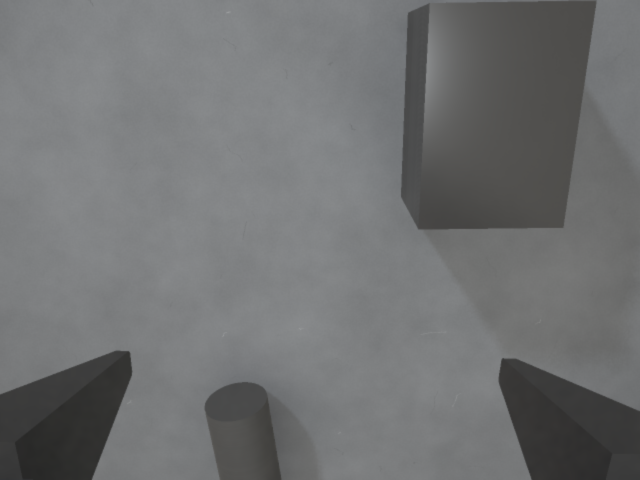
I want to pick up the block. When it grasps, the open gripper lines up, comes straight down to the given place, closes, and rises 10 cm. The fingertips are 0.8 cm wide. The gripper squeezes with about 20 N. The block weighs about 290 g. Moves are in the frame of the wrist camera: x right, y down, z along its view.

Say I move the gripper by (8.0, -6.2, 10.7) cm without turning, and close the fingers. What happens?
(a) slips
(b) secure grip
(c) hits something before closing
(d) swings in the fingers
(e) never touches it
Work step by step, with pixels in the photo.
Open fingertips: (370, 185) and (587, 189)
Their height above the table: 2.2 cm
Way in: clear.
The fingers overlap it by 3.4 cm from their tips.
Width at the pads: 6.4 cm
Once gripped, the pads press on it head-on.
Weight: about 290 g
Center of mass: (482, 115), 3.5 cm horizontally from the middle of where it's gripped
The pads can hold that.
Answer: b

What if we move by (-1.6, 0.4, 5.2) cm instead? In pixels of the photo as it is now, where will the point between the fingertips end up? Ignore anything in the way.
(275, 343)

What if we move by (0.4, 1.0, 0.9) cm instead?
(330, 390)
